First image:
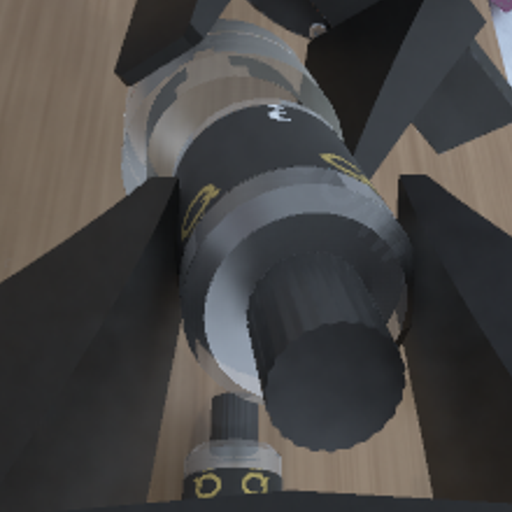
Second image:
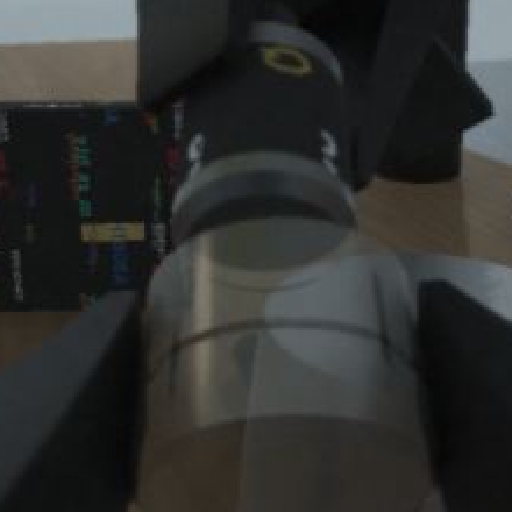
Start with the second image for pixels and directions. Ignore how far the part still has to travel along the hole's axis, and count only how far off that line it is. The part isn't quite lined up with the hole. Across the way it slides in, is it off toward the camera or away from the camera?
toward
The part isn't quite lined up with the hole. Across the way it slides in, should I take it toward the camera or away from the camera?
away
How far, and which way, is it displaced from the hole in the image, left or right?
1.6 mm left
